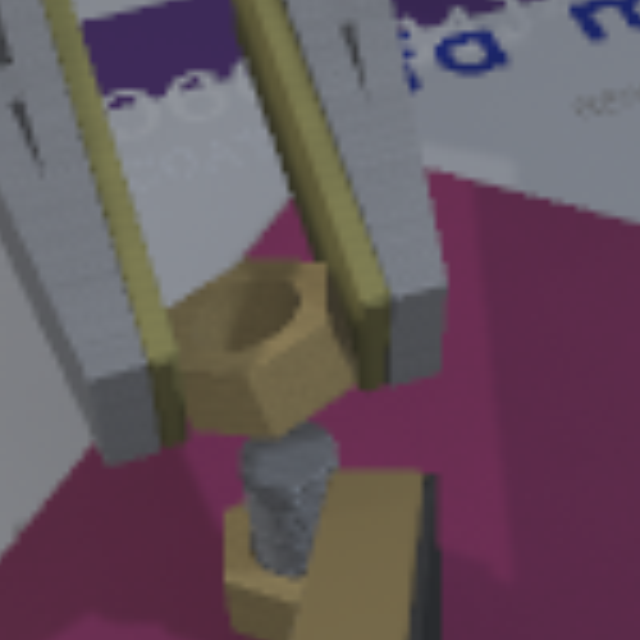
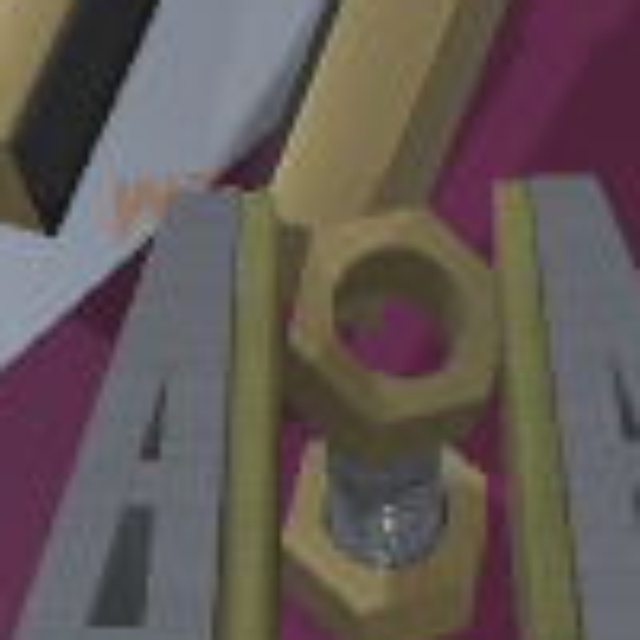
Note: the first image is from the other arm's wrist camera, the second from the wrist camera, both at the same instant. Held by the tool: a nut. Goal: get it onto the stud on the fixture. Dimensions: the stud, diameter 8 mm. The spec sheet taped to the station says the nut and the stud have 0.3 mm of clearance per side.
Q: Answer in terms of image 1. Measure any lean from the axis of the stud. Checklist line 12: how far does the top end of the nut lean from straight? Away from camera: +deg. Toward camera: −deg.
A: 6.7°
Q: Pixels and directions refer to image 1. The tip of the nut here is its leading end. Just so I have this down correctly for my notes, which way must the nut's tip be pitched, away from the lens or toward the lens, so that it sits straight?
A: Away
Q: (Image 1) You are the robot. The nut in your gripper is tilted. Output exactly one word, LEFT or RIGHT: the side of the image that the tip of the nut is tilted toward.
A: RIGHT
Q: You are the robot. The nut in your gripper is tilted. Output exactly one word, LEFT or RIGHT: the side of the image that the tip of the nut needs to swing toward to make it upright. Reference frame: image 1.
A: LEFT
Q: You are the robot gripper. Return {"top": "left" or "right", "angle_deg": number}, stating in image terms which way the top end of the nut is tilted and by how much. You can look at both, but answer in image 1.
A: {"top": "left", "angle_deg": 12.4}
